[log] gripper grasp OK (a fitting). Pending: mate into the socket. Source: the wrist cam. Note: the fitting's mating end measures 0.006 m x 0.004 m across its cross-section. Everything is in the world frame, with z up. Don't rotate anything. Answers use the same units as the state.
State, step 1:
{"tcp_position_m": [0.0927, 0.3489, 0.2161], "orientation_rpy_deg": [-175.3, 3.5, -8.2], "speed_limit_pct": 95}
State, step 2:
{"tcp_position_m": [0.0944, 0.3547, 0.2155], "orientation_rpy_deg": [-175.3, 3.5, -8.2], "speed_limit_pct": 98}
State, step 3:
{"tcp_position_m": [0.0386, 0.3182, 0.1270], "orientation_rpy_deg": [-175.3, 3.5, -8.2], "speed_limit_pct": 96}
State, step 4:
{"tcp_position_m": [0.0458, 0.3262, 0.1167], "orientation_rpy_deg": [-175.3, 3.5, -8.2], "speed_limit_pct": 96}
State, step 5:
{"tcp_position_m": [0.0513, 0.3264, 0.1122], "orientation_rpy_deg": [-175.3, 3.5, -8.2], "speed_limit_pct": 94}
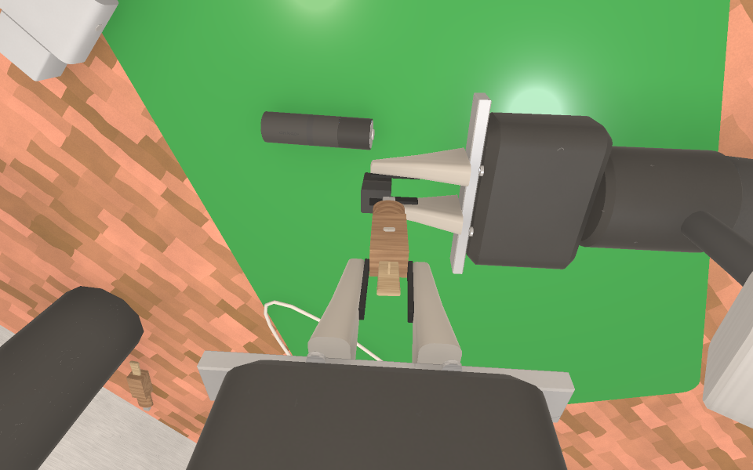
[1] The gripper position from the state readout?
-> [0.0513, 0.3264, 0.1122]

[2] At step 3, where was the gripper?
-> [0.0386, 0.3182, 0.1270]
